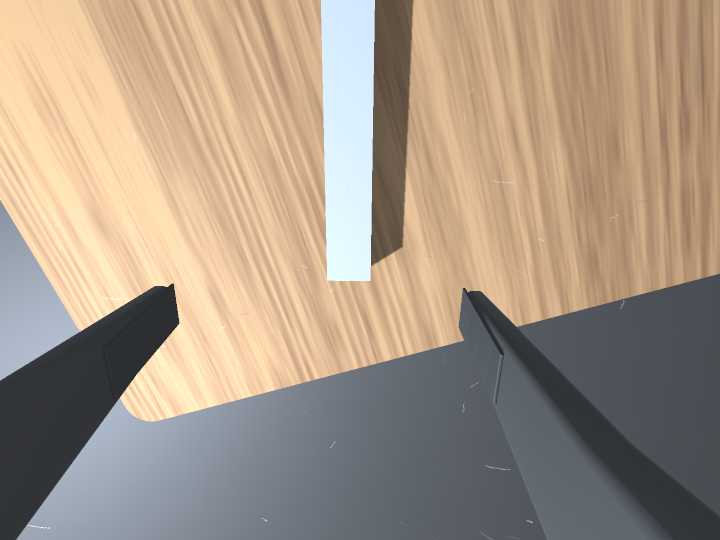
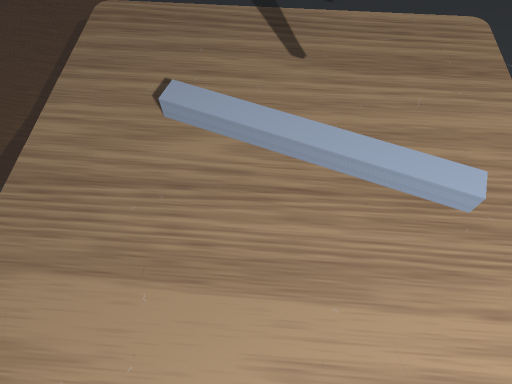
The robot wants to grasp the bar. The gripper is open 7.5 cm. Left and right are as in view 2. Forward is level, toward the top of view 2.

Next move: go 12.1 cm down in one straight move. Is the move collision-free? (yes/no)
yes
